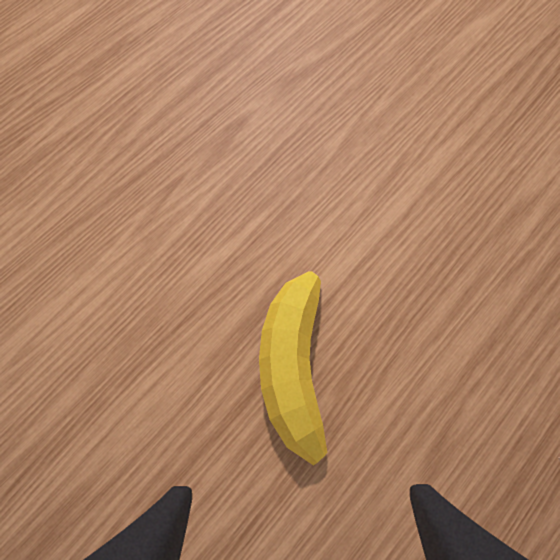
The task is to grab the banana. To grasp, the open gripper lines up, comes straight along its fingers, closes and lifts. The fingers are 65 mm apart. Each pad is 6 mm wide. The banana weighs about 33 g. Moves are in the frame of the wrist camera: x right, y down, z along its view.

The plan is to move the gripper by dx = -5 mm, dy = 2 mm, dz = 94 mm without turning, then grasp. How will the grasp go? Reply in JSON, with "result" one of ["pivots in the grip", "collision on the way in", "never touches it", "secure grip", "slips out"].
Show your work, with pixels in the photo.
Open fingertips: (218, 409) and (345, 407)
Their height above the table: 7 mm
Way in: clear.
The fingers overlap it by 17 mm from their tips.
Width at the pads: 25 mm
Once gripped, the pads press on it about 10° from head-on.
Weight: about 33 g
Center of mass: (291, 359)
The pads can hold that.
Answer: {"result": "secure grip"}
